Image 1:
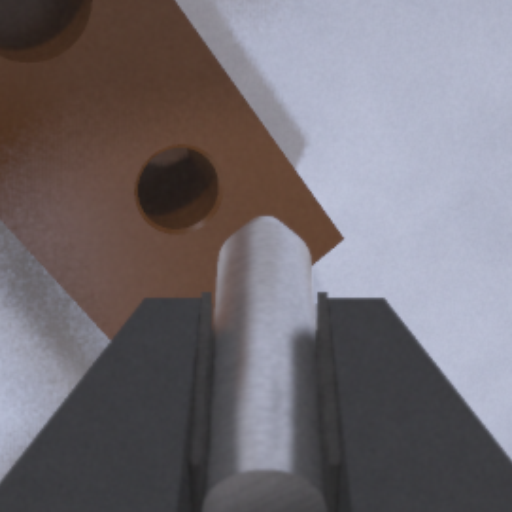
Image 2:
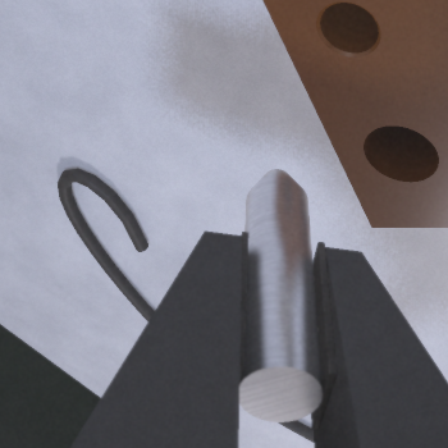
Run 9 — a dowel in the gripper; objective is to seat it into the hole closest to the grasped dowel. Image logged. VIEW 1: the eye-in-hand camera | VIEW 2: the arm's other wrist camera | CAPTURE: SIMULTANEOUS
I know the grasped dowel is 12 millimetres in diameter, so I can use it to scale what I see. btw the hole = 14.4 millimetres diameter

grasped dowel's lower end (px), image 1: (264, 233)
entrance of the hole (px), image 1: (179, 190)
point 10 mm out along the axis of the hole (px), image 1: (195, 205)
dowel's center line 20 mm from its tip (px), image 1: (264, 325)
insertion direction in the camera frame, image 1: [-0.33, -0.35, 0.88]
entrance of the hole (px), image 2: (348, 30)
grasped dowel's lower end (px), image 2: (276, 180)
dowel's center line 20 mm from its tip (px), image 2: (277, 249)
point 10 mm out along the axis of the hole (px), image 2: (335, 54)
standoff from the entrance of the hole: 45.4 mm
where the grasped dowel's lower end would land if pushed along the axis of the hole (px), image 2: (342, 48)
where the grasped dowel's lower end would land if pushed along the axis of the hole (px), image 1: (177, 157)

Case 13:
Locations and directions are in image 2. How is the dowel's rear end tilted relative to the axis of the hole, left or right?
right

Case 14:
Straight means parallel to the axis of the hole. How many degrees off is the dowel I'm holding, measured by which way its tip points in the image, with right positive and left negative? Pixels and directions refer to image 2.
-16.3°

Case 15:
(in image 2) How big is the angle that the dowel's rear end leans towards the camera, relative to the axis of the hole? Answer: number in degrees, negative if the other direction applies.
+18.0

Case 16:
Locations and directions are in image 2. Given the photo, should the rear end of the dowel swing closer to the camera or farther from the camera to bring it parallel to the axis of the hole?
farther

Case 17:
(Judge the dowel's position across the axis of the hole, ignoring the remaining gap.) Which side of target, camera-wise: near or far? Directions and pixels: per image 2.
Far.

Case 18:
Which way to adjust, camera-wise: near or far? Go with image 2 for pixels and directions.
Near.
